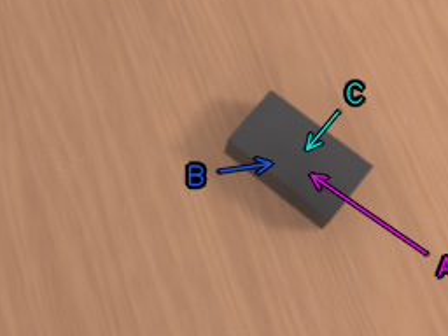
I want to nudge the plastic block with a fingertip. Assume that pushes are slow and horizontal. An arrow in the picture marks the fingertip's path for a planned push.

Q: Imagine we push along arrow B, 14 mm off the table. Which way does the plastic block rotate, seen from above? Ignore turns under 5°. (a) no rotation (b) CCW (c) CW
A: c
